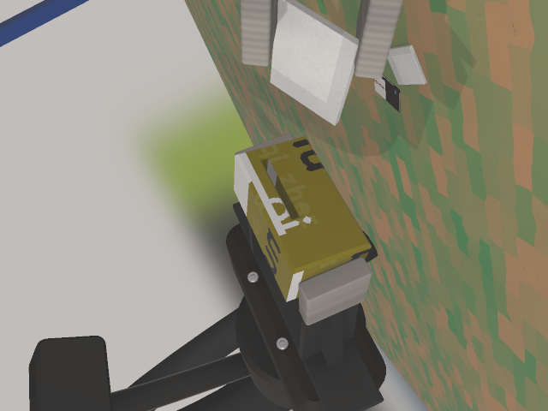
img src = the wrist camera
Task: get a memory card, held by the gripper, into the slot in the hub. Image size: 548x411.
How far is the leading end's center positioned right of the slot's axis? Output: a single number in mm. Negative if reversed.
2.9
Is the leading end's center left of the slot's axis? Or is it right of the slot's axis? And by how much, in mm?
right, 2.9 mm
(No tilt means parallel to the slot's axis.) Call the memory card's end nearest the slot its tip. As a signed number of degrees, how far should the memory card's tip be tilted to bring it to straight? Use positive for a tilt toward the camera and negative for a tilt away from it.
+8°
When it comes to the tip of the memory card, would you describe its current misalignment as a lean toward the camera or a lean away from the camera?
Away
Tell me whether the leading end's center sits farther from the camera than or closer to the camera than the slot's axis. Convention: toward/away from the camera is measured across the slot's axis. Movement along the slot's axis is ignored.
farther
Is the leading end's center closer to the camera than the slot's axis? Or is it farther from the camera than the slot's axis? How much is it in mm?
farther, 15.4 mm
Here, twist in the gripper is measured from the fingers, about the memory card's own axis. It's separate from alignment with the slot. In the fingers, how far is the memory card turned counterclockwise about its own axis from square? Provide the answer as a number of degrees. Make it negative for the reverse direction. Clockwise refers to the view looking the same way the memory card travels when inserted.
-31
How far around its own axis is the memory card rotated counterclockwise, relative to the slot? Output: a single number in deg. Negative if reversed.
29
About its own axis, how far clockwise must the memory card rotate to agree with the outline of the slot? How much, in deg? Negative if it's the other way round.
29
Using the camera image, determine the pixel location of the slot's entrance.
(279, 186)
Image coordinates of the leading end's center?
(303, 102)
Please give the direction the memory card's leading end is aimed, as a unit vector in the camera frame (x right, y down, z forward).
[-0.06, 0.44, 0.90]
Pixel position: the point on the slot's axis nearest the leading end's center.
(287, 138)
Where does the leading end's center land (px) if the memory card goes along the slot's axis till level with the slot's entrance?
(294, 151)
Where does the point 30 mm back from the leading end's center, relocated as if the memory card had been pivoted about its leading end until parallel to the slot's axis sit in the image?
(319, 13)
